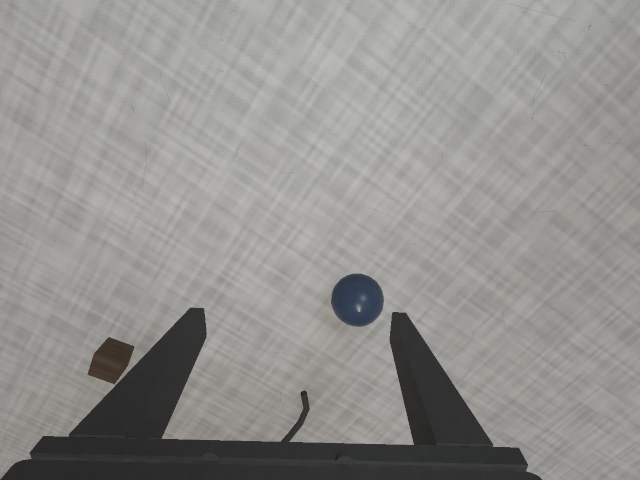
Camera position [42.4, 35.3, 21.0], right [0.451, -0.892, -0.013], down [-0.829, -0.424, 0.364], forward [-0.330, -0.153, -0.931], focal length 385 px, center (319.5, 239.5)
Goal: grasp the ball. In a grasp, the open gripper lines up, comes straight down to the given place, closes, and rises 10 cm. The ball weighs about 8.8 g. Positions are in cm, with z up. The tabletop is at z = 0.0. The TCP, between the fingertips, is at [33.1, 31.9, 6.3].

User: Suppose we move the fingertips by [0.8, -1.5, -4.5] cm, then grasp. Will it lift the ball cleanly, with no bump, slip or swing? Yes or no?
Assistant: No
